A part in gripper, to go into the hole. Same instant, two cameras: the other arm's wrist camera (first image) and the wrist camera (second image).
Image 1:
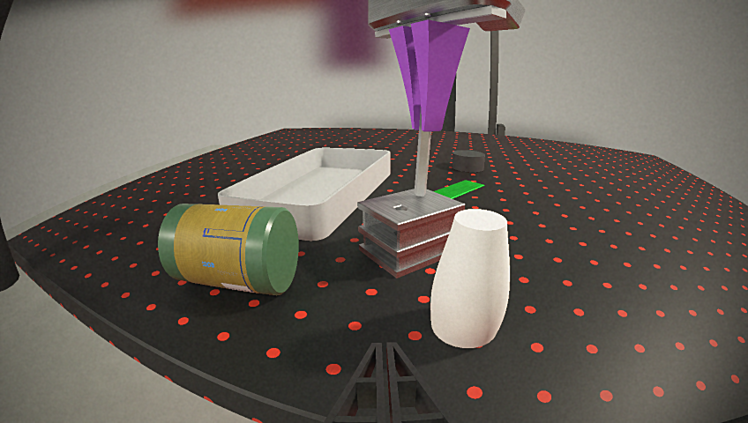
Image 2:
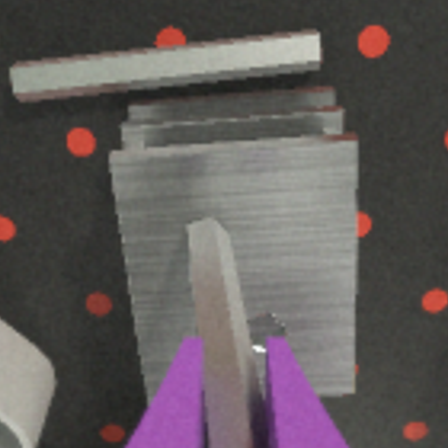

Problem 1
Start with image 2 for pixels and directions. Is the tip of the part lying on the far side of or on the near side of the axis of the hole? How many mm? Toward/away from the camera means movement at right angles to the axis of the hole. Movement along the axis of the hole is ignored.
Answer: 27.0 mm to the near side
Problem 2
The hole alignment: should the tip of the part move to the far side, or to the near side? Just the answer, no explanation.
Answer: Far side
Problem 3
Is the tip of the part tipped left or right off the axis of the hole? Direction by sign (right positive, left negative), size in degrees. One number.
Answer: -4.9
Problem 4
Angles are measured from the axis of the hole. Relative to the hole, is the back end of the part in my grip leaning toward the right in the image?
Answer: Yes
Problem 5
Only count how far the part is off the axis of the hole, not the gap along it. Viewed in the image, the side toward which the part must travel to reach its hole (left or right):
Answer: Right
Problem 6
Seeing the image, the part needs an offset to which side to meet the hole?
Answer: The right
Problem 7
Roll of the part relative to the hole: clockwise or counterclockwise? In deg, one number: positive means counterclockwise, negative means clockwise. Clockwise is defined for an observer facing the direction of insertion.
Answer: -4.3
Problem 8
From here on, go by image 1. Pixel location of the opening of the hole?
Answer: (401, 207)
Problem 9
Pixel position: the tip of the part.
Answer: (419, 194)
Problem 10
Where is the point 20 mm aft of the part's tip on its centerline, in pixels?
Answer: (422, 170)
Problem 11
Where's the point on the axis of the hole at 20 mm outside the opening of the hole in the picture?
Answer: (401, 181)
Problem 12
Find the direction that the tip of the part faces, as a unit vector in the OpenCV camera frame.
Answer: [-0.03, 0.90, 0.44]
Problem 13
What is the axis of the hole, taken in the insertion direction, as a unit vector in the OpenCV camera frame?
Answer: [0.01, 0.93, 0.37]
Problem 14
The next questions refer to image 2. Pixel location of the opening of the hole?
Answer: (263, 333)
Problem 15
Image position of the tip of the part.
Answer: (205, 235)
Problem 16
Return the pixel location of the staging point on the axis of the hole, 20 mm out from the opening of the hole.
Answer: (267, 385)
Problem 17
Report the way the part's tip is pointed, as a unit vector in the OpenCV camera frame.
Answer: [-0.09, -0.50, 0.86]
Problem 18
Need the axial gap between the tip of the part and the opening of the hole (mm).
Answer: 1.9
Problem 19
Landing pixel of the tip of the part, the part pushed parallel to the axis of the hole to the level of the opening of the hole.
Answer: (206, 231)
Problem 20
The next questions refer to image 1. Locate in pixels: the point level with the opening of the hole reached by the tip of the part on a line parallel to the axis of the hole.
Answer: (419, 196)
